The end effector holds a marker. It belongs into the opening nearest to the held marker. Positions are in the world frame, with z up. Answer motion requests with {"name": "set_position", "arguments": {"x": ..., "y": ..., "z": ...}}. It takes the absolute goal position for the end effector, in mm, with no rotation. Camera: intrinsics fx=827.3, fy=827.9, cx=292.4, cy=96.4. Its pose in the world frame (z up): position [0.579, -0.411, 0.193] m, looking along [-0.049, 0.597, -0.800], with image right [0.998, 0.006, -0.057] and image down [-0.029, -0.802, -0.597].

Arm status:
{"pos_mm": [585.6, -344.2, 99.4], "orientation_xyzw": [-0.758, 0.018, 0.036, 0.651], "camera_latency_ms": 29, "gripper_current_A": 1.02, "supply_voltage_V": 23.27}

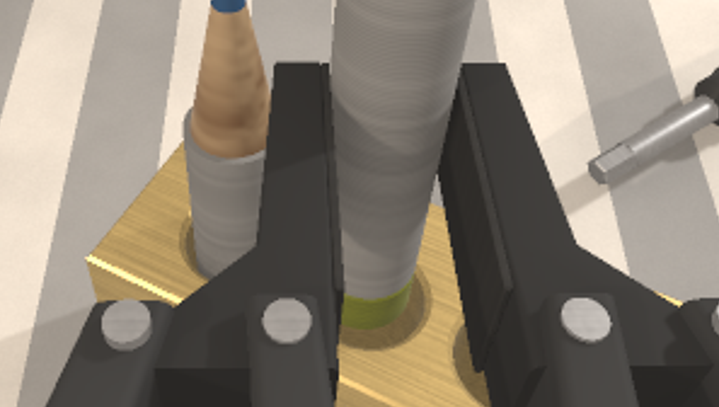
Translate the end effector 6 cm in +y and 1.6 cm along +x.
{"name": "set_position", "arguments": {"x": 601.6, "y": -284.2, "z": 99.4}}

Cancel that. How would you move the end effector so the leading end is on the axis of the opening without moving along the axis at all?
{"name": "set_position", "arguments": {"x": 587.1, "y": -343.9, "z": 99.2}}
